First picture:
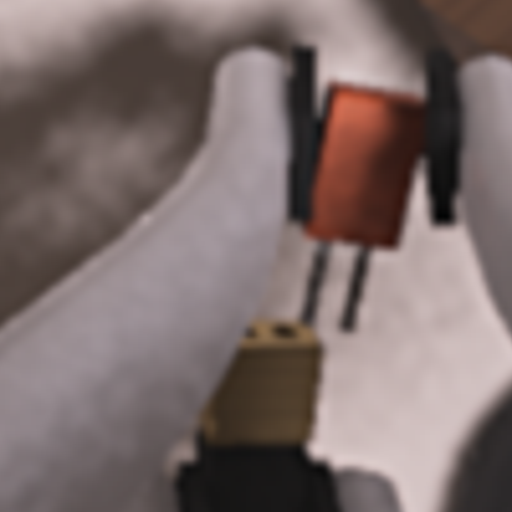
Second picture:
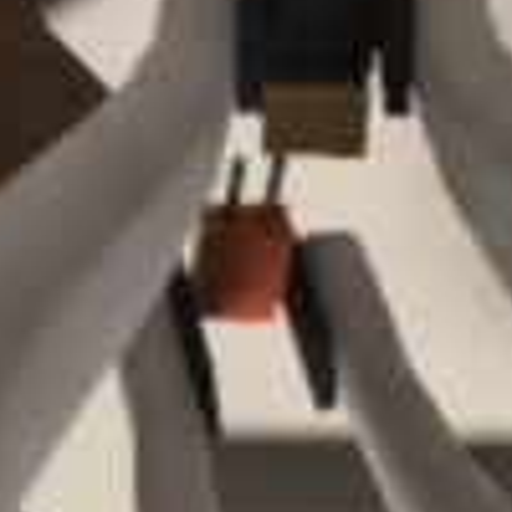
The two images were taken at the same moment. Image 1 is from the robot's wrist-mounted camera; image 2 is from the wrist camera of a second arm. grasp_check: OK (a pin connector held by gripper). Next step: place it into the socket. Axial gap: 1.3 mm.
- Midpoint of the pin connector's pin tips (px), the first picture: (326, 326)
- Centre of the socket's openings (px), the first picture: (266, 332)
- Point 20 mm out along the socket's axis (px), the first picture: (291, 106)
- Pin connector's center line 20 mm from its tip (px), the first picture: (378, 99)
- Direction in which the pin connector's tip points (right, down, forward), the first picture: [-0.20, 0.95, 0.23]
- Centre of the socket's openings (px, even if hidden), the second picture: (313, 137)
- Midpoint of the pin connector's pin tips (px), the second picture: (259, 160)
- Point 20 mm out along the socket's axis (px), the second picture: (305, 287)
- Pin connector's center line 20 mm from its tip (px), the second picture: (231, 300)
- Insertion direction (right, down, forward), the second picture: [0.01, -0.76, -0.65]
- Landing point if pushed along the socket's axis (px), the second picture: (259, 150)
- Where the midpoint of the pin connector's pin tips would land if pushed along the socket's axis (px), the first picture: (324, 341)
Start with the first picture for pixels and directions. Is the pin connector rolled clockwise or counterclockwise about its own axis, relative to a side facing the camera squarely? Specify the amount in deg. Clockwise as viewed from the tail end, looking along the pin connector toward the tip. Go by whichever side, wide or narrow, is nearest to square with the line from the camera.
Hard to tell from this view: probably between 5 degrees counterclockwise and 46 degrees counterclockwise. I'd look again from closer, or from another side.
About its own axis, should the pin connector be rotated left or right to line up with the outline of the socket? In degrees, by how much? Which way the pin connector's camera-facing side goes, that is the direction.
Can't tell exactly from this view: somewhere between 4 degrees left and 25 degrees right. I'd look again from closer, or from another side.
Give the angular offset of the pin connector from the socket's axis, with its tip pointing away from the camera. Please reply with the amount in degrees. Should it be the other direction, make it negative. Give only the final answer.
-4
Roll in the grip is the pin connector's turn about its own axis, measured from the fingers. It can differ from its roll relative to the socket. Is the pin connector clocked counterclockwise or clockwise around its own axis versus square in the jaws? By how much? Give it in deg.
Can't tell exactly from this view: somewhere between 8 degrees clockwise and 21 degrees counterclockwise. I'd look again from closer, or from another side.
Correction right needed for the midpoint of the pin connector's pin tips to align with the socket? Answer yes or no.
No
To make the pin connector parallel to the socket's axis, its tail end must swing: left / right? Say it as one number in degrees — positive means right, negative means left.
-6
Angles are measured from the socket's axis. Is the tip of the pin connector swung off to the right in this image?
No.
